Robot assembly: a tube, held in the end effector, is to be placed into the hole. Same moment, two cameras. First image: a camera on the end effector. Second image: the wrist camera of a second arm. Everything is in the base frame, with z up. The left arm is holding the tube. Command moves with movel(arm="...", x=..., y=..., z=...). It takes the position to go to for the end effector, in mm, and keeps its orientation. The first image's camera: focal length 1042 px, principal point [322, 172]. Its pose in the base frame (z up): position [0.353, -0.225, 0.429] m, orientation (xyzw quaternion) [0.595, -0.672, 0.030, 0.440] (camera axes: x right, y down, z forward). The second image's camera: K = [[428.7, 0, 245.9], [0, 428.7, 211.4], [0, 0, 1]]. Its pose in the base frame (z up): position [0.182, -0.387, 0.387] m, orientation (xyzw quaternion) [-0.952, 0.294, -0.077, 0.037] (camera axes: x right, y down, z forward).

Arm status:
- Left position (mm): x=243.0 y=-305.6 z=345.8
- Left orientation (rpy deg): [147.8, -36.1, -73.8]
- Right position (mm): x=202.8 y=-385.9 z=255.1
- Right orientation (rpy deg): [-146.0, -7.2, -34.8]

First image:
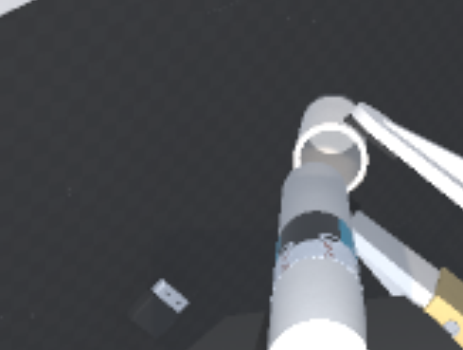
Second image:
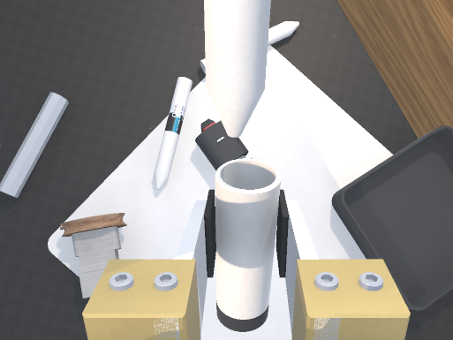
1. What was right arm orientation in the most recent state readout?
[-146.0, -7.2, -34.8]

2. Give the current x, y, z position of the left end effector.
x=243.0 y=-305.6 z=345.8

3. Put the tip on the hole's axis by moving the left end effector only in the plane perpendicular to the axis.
movel(arm="left", x=245.7, y=-308.8, z=347.3)
